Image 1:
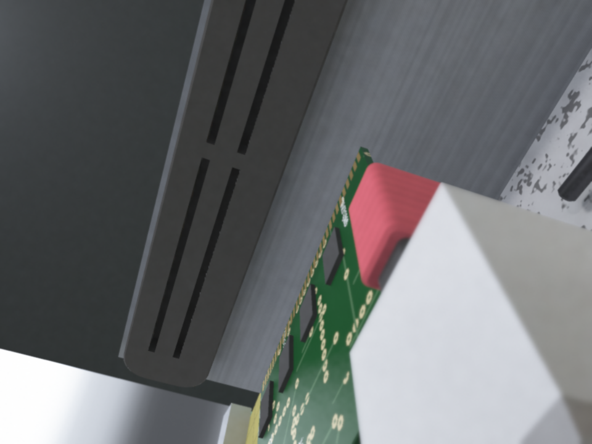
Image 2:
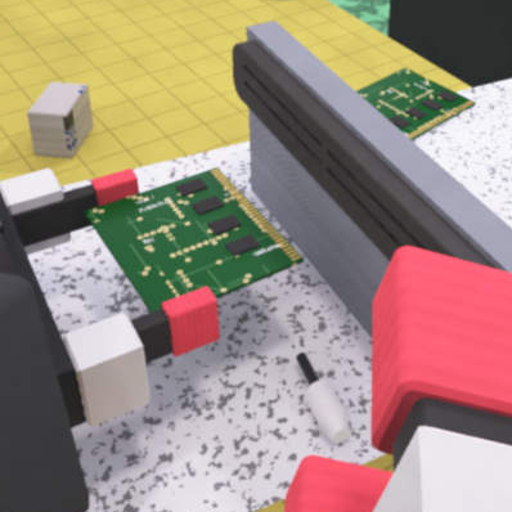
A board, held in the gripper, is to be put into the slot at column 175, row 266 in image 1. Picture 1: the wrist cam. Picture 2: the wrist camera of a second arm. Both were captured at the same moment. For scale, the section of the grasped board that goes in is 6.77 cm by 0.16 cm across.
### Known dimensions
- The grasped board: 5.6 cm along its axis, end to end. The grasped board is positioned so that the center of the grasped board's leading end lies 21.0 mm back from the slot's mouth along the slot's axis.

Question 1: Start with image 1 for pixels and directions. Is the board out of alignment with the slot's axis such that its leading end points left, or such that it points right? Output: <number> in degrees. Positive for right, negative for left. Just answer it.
-1
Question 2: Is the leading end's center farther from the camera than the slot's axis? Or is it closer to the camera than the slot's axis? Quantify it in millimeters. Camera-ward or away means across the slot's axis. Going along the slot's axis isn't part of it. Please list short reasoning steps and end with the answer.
Image 1: leading end at (308, 280), slot at (175, 266)
Image 2: leading end at (257, 211), slot at (280, 103)
Let g be the gap along the axis, d the offset away from image 1's camera, and s the offset to the right in image 1
s ≈ 33.3 mm
In image 1 it looks -6.7 mm out along the axis: 0.61 g + 0.78 d - 0.15 s = -6.7
In image 2 it looks 18.9 mm out along the axis: 0.92 g + 0.34 d + 0.17 s = 18.9
Solving: g = 21.4 mm, d = -18.9 mm
So: 18.9 mm closer
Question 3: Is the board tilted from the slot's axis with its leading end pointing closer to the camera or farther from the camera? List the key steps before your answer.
Leading end at (308, 280)
30 mm back along its center line: (313, 373)
If it were straight, that would be at (309, 381)
The difference has a component of 7.7 px closer to the camera
At about 4.1 px/mm, that's 7.7 / 4.1 = 1.9 mm
Its back end leans asin(1.9 / 30) = 4° that way, so its leading end points farther from the camera
So: farther
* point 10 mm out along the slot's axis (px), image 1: (167, 288)
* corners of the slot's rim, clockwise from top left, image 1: (200, 160), (209, 163), (155, 350), (148, 348)
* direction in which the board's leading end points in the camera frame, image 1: [-0.01, -0.45, 0.89]
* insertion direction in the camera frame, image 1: [0.01, -0.50, 0.87]
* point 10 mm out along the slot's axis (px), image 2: (257, 109)
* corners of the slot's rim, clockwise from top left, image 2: (244, 65), (320, 142), (320, 146), (244, 69)
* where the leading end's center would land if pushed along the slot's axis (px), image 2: (305, 195)
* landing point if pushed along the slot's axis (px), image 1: (307, 233)
